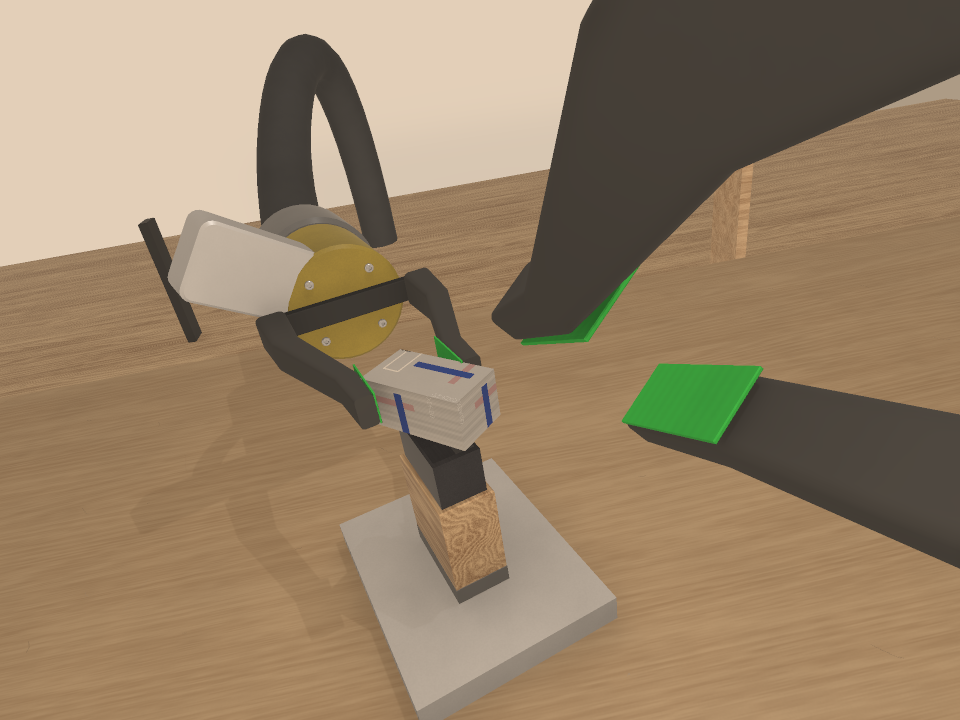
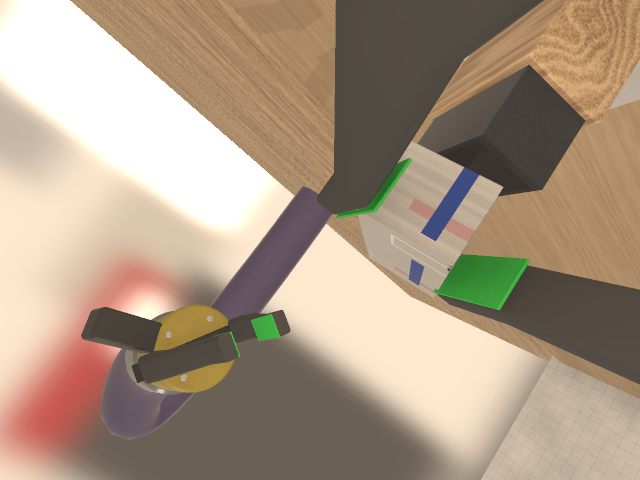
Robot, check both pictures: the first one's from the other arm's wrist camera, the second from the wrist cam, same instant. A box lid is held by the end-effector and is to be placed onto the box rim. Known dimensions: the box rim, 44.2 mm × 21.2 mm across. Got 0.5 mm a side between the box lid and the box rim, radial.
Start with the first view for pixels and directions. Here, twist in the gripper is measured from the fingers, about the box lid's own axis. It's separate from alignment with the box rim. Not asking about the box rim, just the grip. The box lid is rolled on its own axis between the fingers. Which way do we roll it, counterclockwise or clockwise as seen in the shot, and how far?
Clockwise, 29.8°
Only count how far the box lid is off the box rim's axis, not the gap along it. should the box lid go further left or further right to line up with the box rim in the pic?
further left
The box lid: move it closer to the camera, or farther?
Farther
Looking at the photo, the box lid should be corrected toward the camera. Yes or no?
No
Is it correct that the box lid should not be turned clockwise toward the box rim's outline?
No
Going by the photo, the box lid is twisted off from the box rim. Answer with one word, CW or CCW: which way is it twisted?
CCW
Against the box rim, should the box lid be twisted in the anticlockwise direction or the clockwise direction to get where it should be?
clockwise
